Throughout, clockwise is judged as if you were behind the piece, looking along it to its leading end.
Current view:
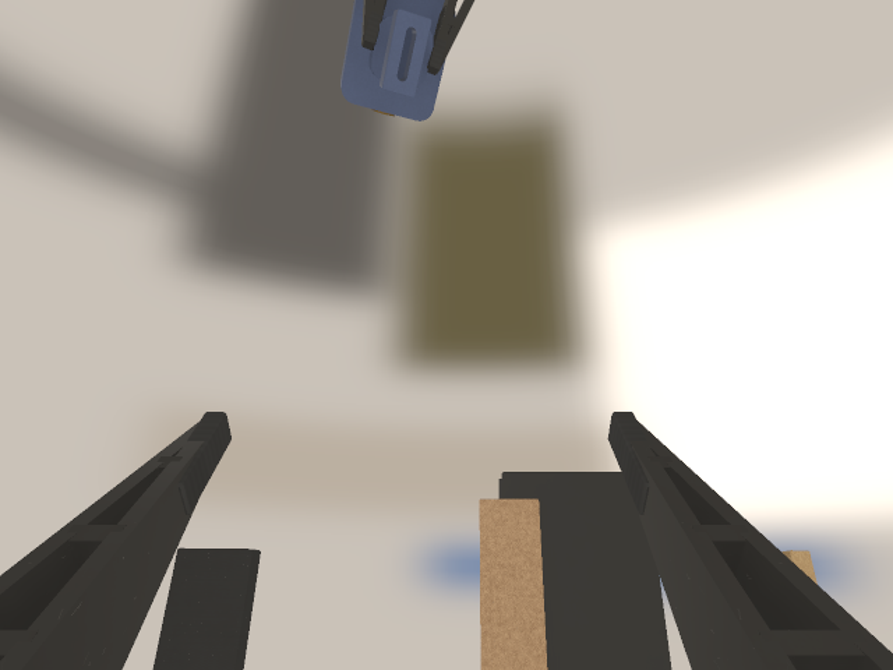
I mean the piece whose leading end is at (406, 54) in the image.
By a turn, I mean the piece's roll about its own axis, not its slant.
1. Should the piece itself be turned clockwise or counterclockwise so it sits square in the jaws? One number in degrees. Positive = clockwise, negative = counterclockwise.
-5
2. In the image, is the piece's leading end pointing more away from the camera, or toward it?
Toward
